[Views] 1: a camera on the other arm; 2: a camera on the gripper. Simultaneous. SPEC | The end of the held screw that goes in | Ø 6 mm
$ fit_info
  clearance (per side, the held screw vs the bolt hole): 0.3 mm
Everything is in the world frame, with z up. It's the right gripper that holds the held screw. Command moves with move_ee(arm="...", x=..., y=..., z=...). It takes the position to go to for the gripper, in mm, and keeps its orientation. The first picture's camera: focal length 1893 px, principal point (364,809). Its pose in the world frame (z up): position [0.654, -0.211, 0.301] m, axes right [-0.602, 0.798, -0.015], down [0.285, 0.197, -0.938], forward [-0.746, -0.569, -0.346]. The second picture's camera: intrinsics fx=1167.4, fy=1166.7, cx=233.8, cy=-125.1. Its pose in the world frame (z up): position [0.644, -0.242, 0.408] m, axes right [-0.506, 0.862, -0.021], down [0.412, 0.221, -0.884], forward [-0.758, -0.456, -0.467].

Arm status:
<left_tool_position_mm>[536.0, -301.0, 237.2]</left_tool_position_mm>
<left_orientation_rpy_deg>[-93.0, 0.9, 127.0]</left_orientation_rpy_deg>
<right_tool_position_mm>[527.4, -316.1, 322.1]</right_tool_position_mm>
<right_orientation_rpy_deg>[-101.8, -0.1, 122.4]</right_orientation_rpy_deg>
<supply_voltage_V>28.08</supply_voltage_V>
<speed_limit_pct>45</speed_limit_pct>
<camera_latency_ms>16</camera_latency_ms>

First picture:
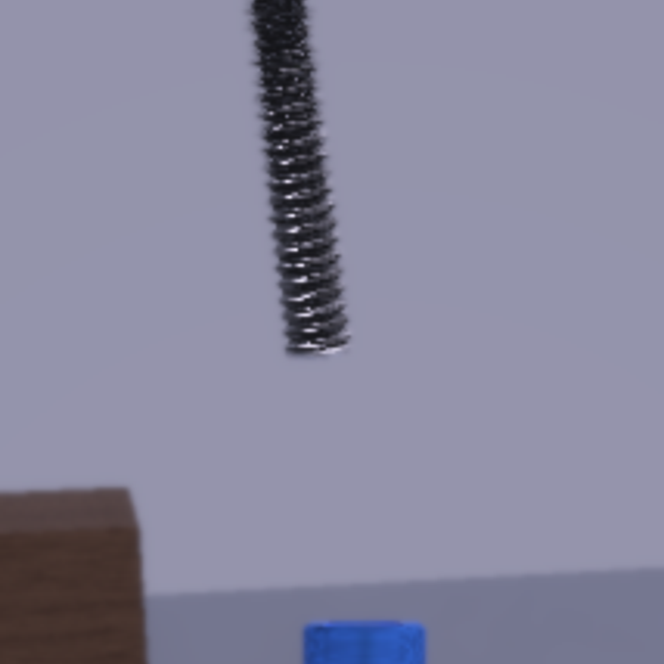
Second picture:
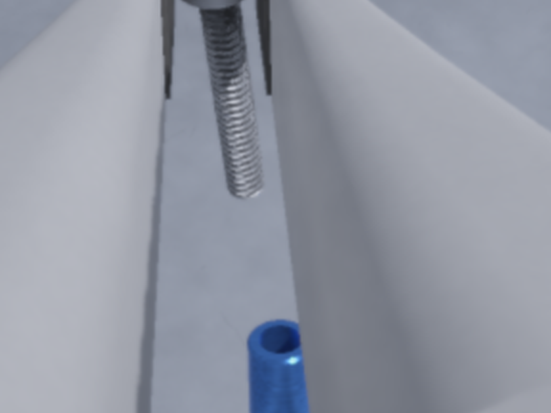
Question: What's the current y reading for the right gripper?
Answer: -316.1 mm

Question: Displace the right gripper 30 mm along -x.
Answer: move_ee(arm="right", x=497.4, y=-316.1, z=322.1)
